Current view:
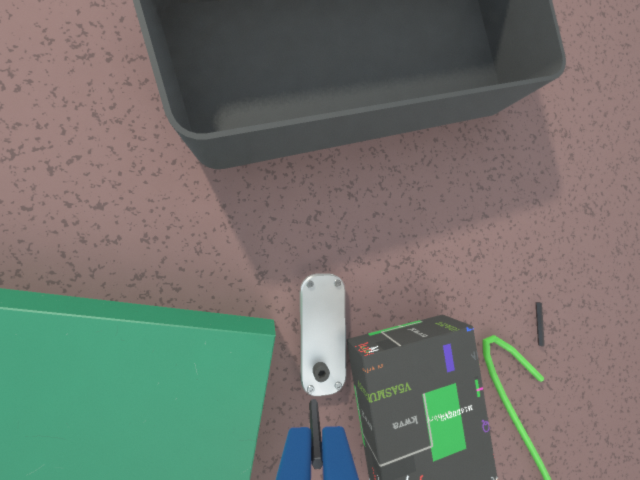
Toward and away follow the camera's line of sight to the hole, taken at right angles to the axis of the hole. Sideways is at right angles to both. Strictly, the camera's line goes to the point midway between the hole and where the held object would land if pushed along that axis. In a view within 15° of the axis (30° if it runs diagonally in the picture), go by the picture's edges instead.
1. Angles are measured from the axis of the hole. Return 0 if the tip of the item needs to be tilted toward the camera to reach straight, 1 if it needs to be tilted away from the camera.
0

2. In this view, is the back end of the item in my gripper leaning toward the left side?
Yes

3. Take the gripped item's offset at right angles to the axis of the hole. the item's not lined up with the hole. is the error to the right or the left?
to the left

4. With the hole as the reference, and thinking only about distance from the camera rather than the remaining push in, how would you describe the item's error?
Closer to the camera than the target

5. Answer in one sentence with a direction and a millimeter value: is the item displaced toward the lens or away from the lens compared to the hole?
It is displaced 8.8 mm toward the lens.
